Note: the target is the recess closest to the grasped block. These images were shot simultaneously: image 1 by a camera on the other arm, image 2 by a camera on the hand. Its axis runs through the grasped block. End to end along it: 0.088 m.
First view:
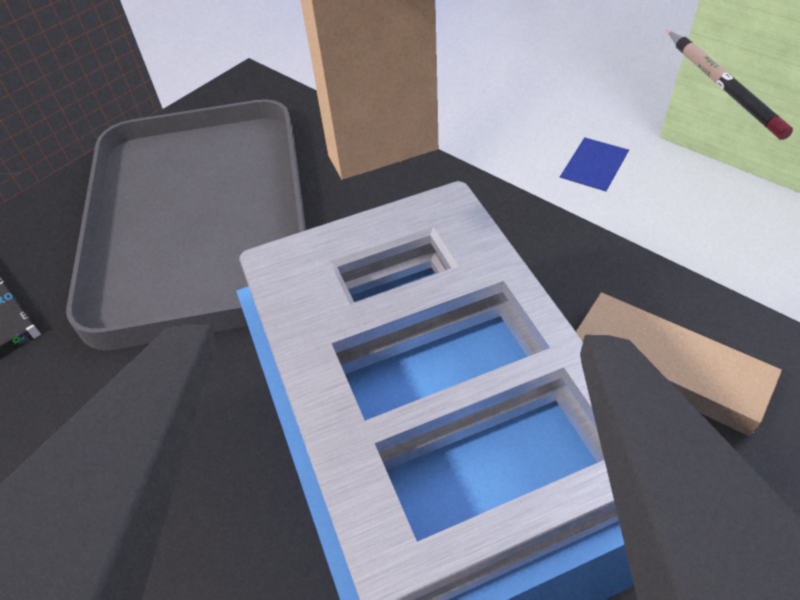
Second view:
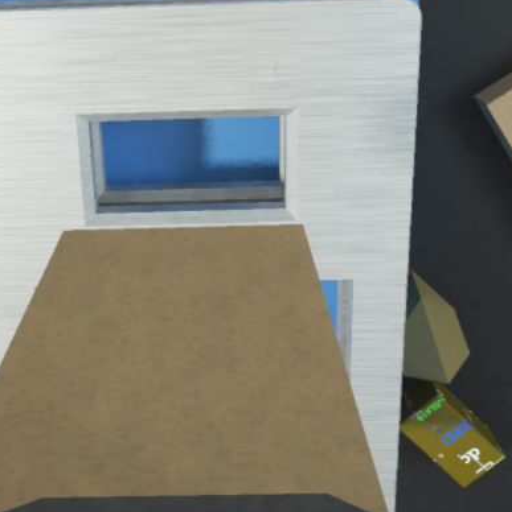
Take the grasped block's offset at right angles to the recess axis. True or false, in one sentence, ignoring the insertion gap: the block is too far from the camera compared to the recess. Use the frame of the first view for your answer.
True, it is too far from the camera.
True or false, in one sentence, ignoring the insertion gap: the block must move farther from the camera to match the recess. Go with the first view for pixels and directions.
False, it must not move farther from the camera.
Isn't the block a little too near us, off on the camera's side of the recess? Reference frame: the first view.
No
